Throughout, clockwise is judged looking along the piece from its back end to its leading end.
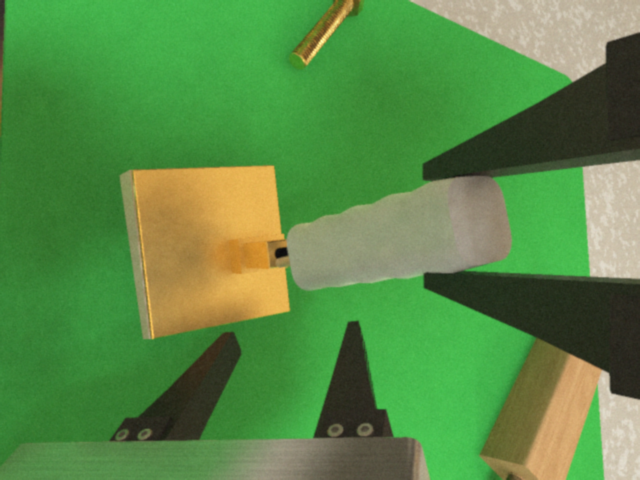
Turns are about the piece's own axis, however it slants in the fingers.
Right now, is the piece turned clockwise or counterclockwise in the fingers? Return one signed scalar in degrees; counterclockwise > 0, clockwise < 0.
6
